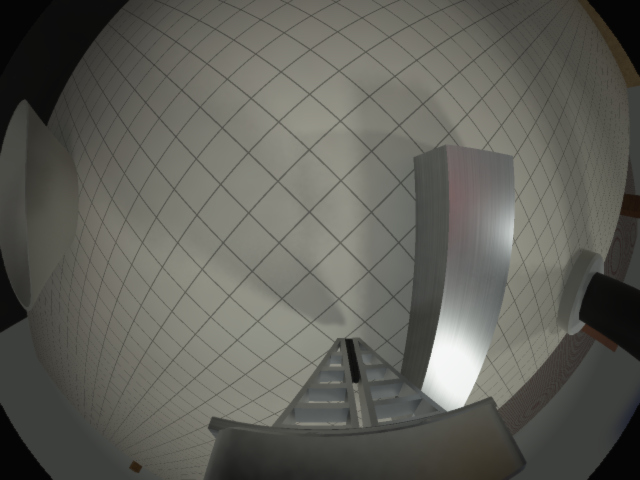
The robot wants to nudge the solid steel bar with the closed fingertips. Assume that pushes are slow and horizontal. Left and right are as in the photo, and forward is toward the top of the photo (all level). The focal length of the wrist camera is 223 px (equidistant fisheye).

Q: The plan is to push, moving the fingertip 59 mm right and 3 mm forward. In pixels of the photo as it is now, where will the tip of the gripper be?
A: (447, 325)

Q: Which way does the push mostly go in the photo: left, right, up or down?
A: right

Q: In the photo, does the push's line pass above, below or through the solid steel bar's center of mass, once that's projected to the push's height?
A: Through it

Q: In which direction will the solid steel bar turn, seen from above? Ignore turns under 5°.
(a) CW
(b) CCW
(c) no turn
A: c

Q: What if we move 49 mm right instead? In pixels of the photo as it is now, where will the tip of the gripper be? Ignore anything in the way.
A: (431, 332)

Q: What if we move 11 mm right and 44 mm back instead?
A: (360, 392)
